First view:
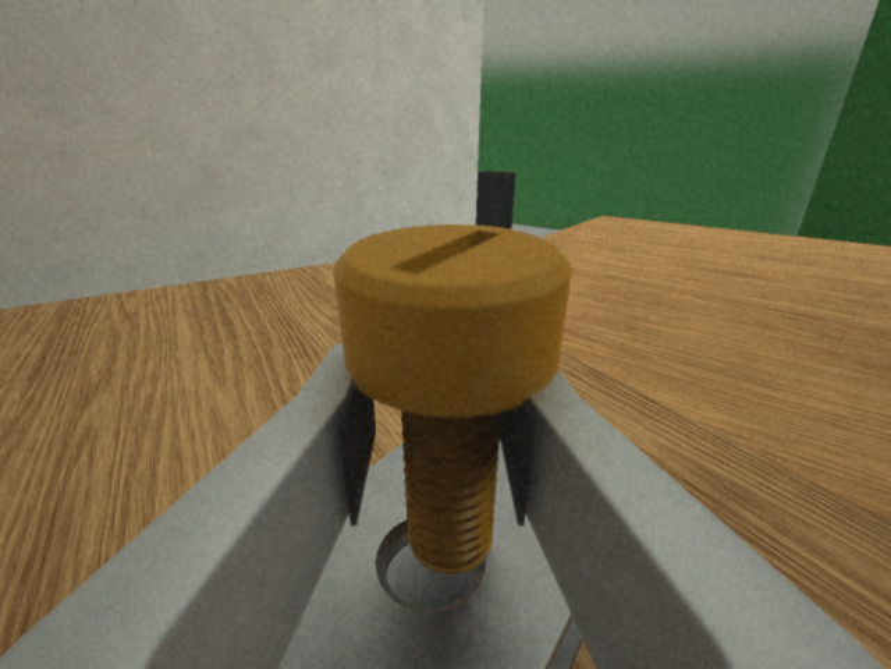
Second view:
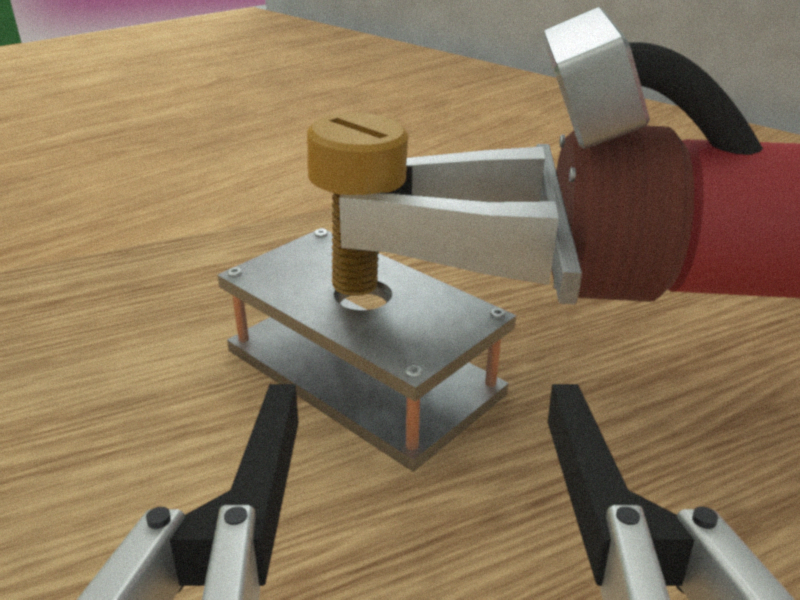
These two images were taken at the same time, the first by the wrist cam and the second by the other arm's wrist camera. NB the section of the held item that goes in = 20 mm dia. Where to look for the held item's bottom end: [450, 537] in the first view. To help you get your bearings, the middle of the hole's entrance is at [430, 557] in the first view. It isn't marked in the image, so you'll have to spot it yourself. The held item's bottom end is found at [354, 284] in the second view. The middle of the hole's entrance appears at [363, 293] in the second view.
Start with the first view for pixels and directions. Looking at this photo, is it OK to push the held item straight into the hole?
Not yet. Swing the held item's tail end 3° away from the viewer, pivoting on its tip. Shift the held item 4.5 mm to the left and 4.3 mm toward the viewer. Then slide it straight in.
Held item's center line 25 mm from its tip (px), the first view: [450, 455]
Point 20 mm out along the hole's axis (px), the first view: [429, 491]
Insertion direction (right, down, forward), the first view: [0.00, 0.91, 0.42]
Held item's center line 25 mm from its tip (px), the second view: [355, 232]
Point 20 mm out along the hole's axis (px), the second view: [362, 252]
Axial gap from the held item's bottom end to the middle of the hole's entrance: 1.6 mm
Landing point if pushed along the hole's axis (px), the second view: [354, 287]
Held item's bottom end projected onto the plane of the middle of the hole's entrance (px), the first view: [449, 542]
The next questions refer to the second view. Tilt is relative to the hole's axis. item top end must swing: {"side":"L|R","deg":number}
{"side":"L","deg":2}
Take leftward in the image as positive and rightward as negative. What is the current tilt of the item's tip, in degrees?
2°
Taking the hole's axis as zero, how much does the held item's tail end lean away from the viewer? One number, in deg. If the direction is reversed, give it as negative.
-1
